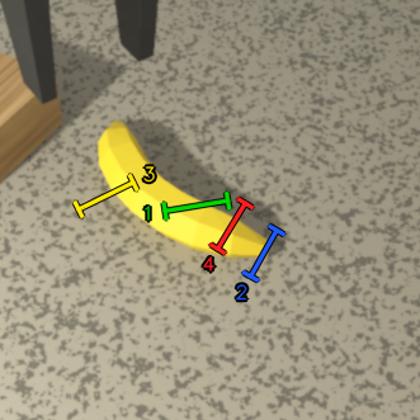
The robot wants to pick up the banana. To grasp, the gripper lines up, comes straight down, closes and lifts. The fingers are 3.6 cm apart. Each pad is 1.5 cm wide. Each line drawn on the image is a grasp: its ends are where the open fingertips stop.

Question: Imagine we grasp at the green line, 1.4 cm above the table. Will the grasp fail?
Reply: Yes.
